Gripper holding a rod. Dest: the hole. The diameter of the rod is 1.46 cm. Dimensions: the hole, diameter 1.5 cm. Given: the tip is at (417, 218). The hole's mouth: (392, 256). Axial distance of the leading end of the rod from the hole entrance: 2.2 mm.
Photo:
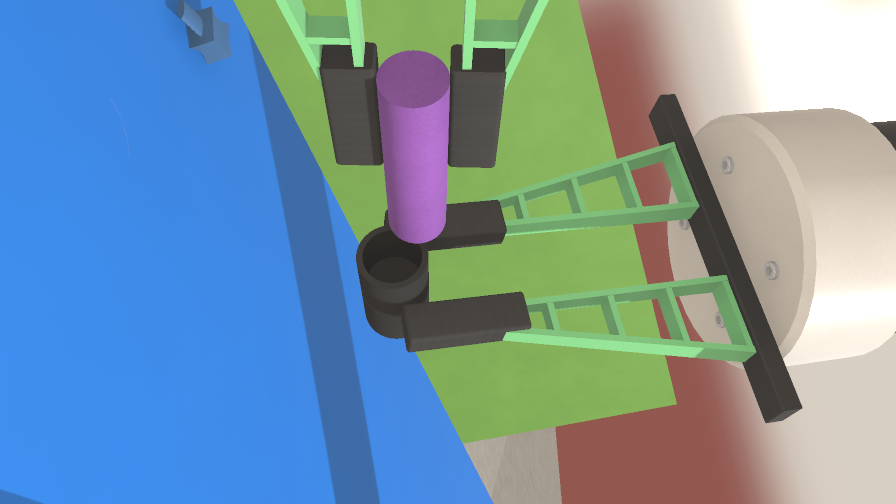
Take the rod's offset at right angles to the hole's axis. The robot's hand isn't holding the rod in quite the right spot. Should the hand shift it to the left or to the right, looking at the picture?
It should shift it to the left.
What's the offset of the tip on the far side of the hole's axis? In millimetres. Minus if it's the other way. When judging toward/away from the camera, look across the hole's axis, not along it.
9
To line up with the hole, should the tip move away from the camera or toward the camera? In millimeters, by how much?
Toward, 9 mm
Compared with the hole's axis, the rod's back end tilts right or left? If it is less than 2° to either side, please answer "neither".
neither
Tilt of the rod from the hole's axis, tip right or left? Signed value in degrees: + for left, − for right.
0
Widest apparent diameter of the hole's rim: 60 px
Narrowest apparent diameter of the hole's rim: 52 px
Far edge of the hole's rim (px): (391, 230)
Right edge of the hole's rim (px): (422, 254)
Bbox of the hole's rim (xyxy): [362, 230, 422, 283]
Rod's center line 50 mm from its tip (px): (413, 91)
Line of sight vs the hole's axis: 28°
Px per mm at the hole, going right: 4.0
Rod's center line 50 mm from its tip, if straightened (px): (413, 91)
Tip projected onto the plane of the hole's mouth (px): (417, 222)
